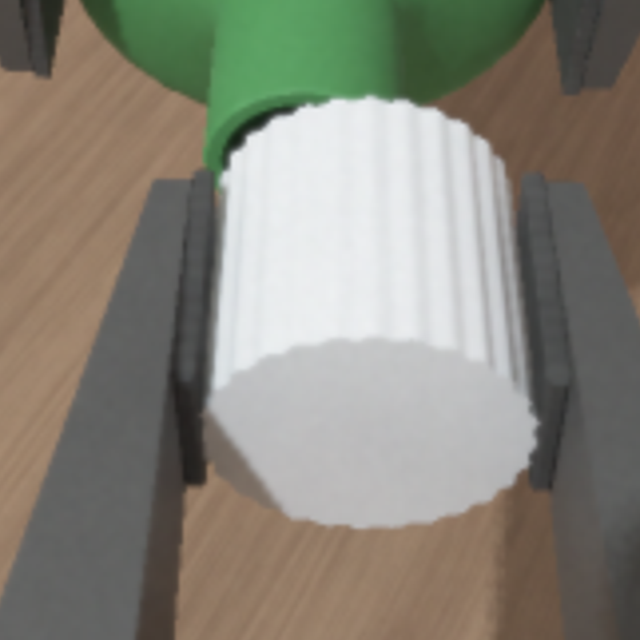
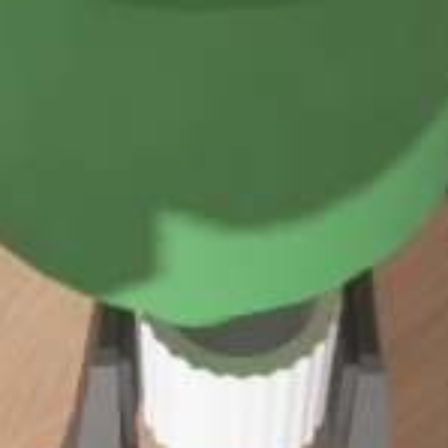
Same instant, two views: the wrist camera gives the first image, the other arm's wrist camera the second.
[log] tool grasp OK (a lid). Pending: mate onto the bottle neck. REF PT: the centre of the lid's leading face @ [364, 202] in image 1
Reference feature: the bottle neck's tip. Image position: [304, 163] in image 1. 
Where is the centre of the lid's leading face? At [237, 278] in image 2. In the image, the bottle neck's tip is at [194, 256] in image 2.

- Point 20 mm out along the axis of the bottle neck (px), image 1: [299, 350]
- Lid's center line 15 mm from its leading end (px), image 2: [234, 345]
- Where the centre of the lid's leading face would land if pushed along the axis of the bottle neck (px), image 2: [238, 256]
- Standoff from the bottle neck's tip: 4 mm
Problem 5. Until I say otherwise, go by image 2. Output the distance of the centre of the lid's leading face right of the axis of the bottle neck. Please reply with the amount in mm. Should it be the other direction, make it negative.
+5
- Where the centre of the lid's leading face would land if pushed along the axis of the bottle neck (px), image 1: [364, 165]
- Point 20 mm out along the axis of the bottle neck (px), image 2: [193, 348]
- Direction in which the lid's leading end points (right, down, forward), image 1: [0.02, -0.65, 0.76]
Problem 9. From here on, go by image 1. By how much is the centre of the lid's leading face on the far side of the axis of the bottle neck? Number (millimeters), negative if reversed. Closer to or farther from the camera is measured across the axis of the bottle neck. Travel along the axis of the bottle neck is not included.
0
